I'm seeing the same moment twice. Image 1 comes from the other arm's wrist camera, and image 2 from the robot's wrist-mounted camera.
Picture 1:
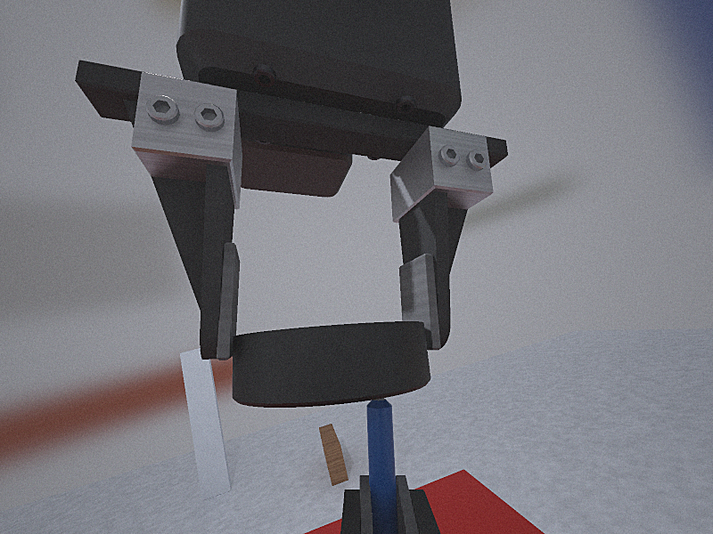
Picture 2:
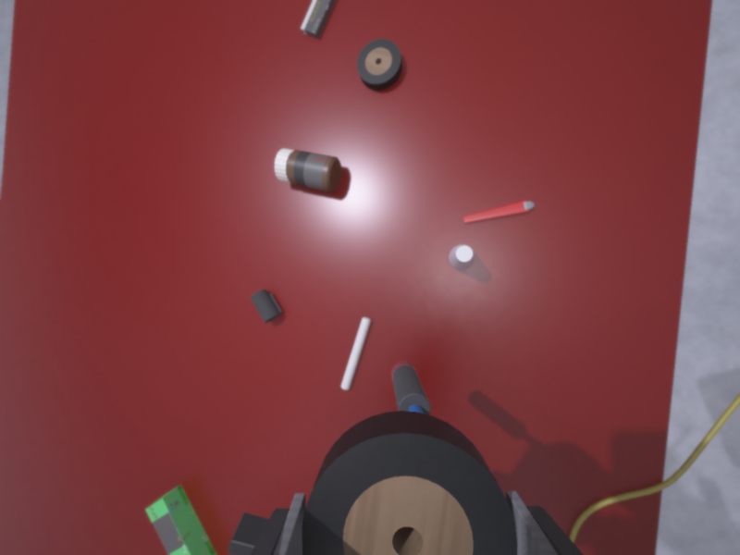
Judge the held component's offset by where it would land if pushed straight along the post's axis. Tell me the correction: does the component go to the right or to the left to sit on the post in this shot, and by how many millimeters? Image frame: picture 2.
To the right, 9 millimeters

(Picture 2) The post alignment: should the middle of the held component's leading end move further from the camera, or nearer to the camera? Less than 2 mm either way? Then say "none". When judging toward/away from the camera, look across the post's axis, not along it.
further

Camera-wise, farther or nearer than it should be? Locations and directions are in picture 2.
Nearer

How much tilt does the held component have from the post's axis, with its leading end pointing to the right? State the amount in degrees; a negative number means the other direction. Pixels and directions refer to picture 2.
+2

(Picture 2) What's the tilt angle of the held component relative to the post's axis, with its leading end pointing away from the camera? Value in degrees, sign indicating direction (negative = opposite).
+2

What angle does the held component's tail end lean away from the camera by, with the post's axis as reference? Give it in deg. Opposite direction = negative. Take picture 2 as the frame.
-2
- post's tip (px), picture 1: (378, 399)
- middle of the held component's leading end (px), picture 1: (334, 387)
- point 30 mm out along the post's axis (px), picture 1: (373, 268)
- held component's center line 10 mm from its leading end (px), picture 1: (331, 341)
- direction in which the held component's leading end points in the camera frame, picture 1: [0.08, 0.97, -0.24]
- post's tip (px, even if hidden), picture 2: (442, 501)
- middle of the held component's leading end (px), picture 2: (404, 500)
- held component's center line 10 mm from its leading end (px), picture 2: (406, 532)
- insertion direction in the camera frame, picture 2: [0.01, 0.00, 1.00]
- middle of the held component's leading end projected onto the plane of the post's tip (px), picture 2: (403, 492)
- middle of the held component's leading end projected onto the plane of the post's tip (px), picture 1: (334, 401)
